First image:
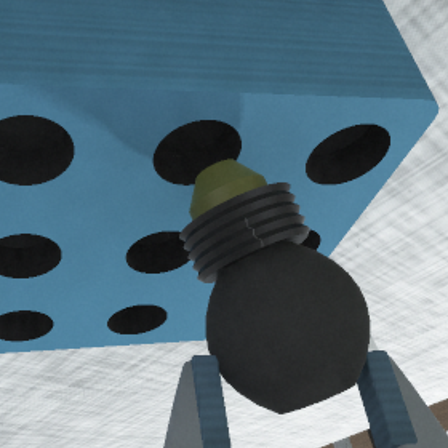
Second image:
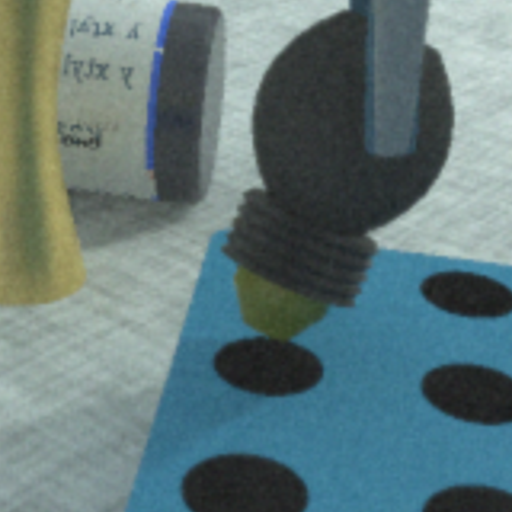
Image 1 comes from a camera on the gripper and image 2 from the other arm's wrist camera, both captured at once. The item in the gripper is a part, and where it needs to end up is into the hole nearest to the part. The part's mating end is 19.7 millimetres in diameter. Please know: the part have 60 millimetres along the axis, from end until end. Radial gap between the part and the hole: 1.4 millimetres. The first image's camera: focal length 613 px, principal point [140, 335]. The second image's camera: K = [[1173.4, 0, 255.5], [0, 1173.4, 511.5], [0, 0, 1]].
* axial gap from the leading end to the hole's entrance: 6.5 mm
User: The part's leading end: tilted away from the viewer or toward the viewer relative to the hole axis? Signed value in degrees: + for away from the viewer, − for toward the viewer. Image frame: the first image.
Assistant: -22
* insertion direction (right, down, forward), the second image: [-0.09, 0.78, 0.63]
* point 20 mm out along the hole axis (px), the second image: [278, 275]
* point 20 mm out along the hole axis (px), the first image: [214, 218]
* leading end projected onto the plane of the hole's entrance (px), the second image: [263, 357]
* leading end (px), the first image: [215, 170]
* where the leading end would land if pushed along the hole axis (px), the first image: [209, 150]
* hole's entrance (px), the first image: [197, 154]
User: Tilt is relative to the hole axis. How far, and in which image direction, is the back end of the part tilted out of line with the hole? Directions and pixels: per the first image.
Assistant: 8° to the right
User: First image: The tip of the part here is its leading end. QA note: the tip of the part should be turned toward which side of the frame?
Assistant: Right
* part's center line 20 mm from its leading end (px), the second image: [305, 235]
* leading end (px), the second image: [266, 329]
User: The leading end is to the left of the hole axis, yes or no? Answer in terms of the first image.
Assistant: no
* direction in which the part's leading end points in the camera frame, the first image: [-0.38, -0.92, 0.10]
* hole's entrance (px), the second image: [268, 365]
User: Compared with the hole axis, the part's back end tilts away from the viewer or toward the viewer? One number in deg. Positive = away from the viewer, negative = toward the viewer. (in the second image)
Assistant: +17
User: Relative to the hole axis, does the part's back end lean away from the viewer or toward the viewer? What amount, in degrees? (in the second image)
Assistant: 17 degrees away
